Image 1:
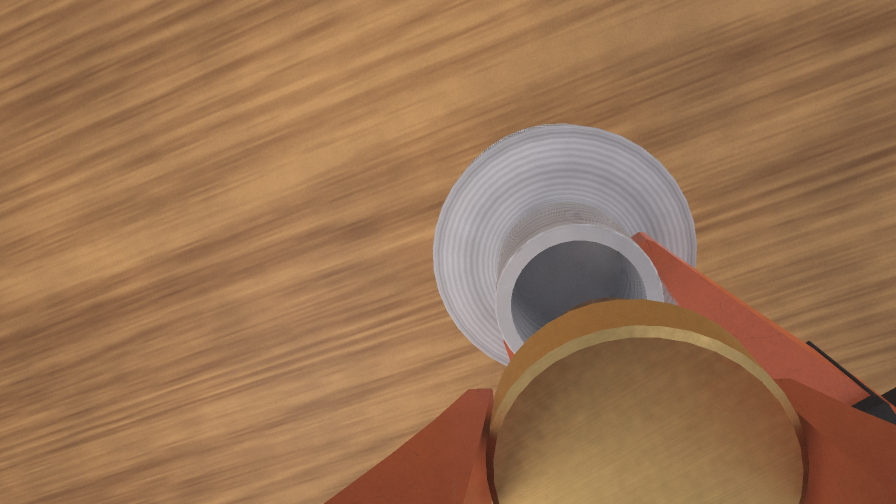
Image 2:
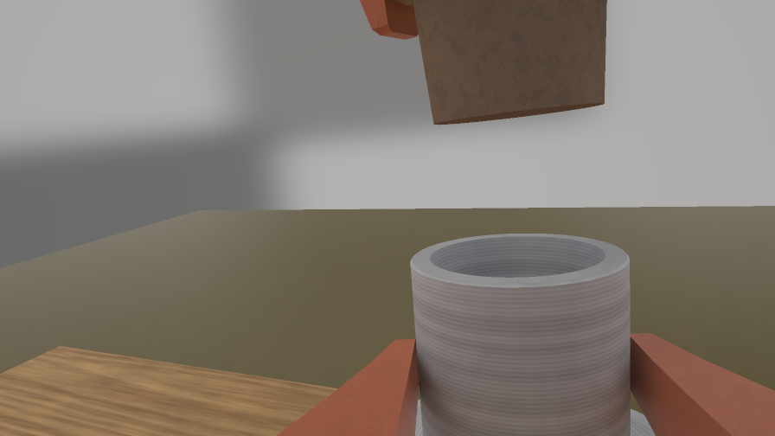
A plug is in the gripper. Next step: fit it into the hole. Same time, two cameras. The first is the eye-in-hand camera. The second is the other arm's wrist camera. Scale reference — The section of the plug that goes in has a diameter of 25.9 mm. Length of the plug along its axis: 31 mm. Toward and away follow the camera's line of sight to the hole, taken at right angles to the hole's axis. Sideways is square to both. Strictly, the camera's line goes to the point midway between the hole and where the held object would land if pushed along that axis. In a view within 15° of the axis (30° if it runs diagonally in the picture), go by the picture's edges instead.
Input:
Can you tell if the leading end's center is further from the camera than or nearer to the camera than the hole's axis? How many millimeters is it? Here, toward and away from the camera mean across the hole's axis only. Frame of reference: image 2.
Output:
4.3 mm nearer
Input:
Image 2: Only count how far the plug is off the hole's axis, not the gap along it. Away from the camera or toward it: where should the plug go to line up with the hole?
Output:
Away from it
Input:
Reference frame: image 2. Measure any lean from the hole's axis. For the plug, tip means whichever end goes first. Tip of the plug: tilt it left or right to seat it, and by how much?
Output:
Left by 2°
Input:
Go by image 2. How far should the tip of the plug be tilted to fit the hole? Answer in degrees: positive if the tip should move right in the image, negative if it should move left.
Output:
-2°
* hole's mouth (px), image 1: (578, 306)
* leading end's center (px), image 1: (610, 365)
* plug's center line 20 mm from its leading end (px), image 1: (627, 427)
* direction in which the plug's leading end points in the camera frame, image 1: [0.15, -0.23, 0.96]
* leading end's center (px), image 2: (515, 114)
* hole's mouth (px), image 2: (514, 253)
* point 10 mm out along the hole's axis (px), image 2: (511, 191)
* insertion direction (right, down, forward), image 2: [0.08, 0.98, 0.16]
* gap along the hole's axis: 21.6 mm
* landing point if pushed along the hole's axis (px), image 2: (521, 260)
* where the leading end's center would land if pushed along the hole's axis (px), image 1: (592, 321)
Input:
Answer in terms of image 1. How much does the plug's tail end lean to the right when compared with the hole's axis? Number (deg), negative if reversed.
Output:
-2
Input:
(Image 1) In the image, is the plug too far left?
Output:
No
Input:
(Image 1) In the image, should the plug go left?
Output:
Yes
